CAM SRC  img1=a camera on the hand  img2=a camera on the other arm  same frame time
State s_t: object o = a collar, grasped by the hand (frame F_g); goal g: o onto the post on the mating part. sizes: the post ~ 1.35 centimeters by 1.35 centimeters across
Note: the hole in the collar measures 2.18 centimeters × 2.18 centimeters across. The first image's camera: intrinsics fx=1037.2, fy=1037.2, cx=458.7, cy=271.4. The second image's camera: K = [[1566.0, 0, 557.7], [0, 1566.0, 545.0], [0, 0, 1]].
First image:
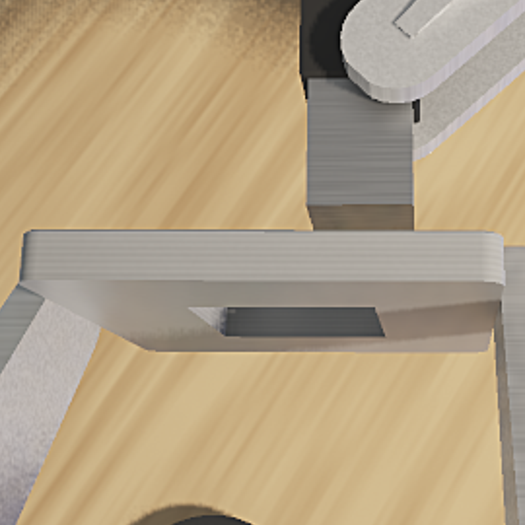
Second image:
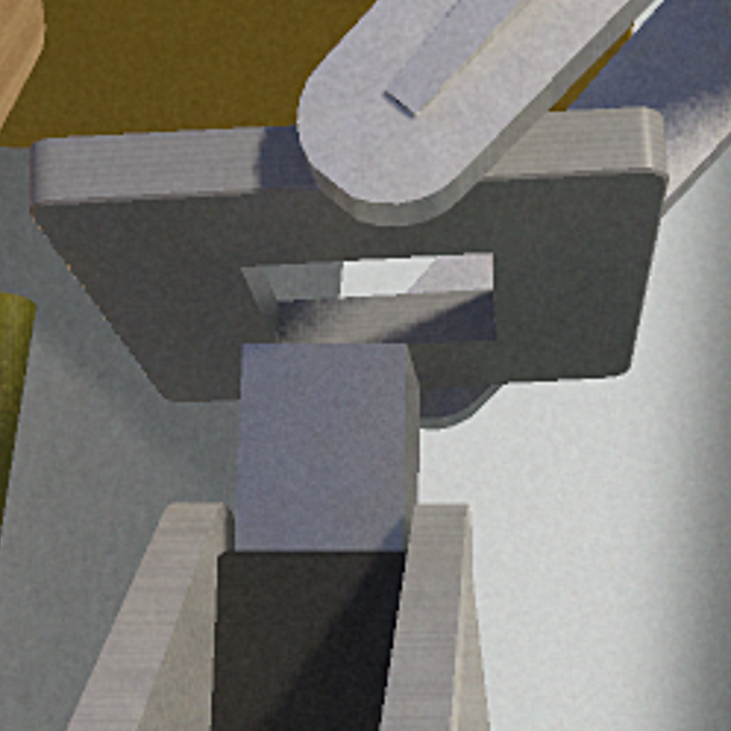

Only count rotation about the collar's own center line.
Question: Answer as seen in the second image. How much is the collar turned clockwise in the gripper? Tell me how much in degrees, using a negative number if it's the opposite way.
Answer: 0
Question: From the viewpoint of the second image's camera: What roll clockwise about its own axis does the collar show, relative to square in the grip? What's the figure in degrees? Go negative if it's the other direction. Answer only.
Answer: 0
